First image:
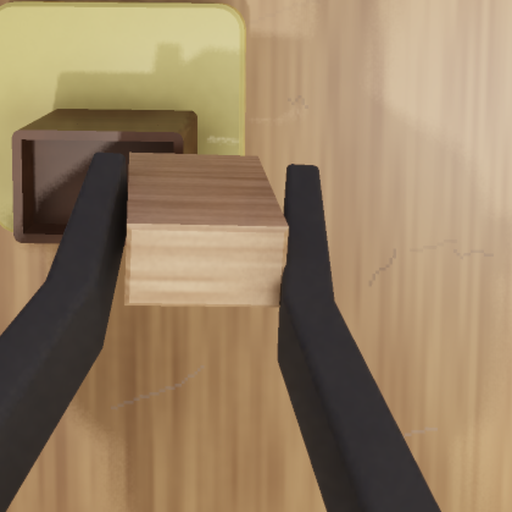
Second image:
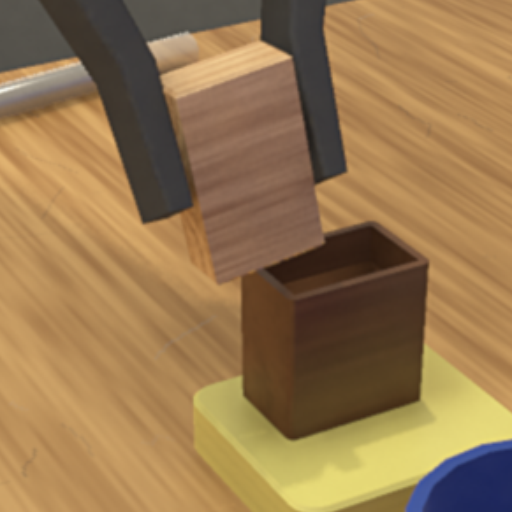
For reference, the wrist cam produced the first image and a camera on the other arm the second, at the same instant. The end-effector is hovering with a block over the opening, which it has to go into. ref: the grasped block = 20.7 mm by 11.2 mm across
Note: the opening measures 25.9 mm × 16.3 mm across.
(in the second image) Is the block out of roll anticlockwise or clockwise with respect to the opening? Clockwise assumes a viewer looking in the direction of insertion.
Clockwise
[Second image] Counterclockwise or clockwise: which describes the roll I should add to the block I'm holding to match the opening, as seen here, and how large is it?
Counterclockwise, 3°.
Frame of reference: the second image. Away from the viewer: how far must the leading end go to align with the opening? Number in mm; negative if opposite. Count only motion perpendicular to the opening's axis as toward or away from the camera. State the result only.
9.9
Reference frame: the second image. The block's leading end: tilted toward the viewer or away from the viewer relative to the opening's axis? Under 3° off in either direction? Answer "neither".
neither
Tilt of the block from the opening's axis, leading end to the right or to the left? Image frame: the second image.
Right
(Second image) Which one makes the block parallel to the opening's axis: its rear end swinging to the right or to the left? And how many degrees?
10° right
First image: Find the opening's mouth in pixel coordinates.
(97, 188)
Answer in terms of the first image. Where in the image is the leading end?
(192, 186)
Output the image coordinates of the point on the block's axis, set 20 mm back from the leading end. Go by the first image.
(199, 228)
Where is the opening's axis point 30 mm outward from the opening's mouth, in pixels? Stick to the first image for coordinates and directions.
(57, 232)
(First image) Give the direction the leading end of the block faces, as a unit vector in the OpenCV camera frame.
[-0.08, -0.23, 0.97]
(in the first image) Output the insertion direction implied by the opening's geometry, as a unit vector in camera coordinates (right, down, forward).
[0.06, -0.12, 0.99]
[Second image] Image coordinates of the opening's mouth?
(334, 258)
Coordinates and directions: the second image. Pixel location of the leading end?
(258, 255)
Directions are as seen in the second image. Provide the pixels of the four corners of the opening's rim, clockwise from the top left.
(249, 257), (371, 224), (419, 260), (294, 295)
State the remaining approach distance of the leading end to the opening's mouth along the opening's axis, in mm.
5.8 mm
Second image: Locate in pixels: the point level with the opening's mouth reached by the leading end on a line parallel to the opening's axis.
(258, 285)
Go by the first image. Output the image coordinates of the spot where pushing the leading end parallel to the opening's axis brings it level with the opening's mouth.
(195, 179)
